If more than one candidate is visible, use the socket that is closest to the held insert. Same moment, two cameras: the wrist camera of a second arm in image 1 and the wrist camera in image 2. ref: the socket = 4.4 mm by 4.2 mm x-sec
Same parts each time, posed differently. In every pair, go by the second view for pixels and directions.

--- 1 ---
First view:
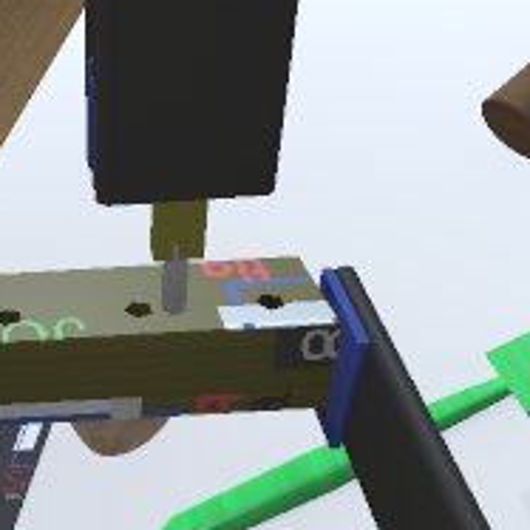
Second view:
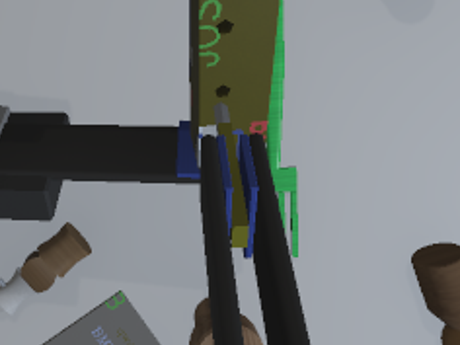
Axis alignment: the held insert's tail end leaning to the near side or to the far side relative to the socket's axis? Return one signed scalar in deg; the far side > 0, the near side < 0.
-1.8
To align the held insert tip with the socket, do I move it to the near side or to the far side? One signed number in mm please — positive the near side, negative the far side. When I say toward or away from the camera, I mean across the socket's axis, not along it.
4.9
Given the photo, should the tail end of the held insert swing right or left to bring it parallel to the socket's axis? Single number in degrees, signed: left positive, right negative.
-5.3
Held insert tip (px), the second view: (220, 107)
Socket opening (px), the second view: (222, 91)
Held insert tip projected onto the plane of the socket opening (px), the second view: (220, 106)
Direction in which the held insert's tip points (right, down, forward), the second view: [0.01, -0.61, 0.79]

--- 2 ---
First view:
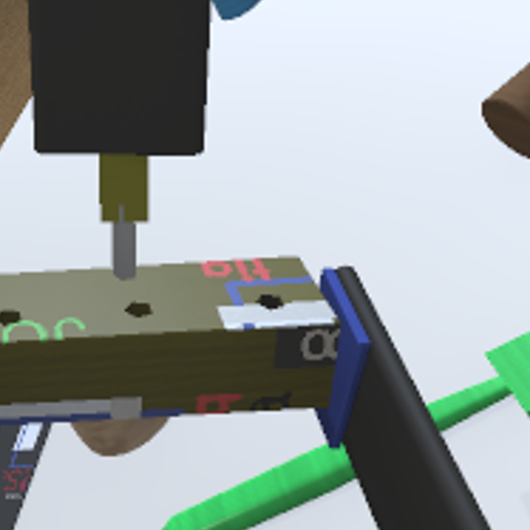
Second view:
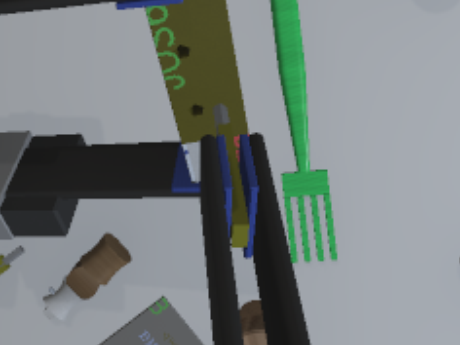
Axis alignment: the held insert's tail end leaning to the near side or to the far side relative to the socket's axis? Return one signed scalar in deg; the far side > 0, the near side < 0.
-0.9
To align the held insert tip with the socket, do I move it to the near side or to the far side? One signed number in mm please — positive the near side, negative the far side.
-1.6
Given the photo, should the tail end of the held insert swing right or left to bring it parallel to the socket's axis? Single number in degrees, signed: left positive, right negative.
0.3
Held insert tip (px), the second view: (219, 108)
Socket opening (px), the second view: (196, 110)
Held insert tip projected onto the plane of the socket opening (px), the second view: (218, 103)
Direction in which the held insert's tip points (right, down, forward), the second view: [0.01, -0.60, 0.80]
